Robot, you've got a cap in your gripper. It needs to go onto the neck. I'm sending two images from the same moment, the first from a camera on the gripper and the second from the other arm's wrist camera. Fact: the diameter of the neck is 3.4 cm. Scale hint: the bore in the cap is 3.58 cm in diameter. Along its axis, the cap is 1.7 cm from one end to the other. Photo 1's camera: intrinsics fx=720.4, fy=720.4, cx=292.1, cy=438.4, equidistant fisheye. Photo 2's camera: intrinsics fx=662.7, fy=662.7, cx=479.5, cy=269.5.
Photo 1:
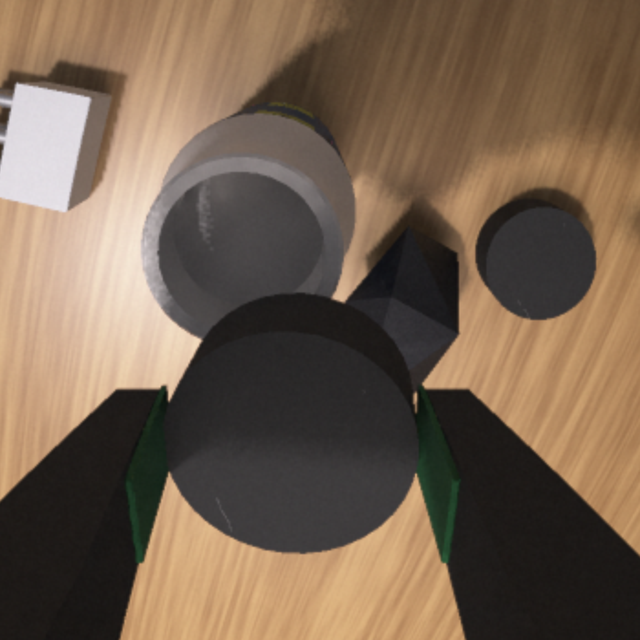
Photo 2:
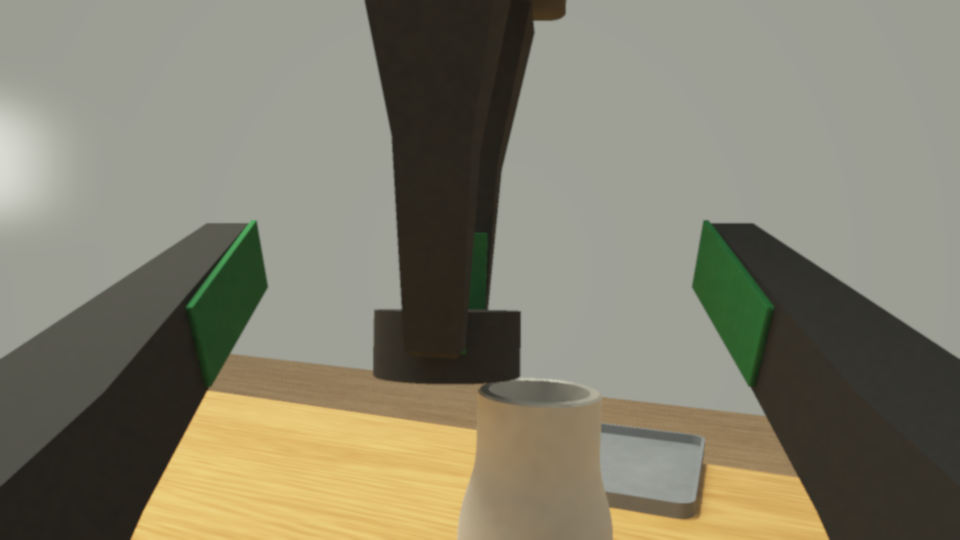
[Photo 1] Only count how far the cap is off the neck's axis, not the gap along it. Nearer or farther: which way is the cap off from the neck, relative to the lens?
Farther

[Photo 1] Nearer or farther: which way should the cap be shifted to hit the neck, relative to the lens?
Nearer

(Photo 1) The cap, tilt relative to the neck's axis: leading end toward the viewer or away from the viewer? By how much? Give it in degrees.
Toward, 2°

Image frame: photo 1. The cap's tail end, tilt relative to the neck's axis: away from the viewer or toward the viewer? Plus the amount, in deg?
Away, 2°

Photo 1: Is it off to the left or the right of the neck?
right

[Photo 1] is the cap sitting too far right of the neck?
yes

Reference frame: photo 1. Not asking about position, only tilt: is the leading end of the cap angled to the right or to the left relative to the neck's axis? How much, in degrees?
Right, 4°

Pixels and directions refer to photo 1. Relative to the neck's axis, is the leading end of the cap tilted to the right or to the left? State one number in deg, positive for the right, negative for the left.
+4
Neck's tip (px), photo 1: x=240, y=254
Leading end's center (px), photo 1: x=299, y=400
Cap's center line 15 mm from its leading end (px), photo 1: x=290, y=445
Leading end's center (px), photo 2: x=447, y=375
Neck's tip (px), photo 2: x=539, y=390
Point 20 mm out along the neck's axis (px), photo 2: x=541, y=318
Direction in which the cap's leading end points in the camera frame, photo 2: [-0.01, 1.00, -0.04]
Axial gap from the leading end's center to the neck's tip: 5 mm
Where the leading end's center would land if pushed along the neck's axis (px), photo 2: x=446, y=393
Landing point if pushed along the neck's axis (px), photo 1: x=299, y=389

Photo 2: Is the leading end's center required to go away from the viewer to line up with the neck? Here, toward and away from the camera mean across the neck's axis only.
Yes

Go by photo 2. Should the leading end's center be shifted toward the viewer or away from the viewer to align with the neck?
Away
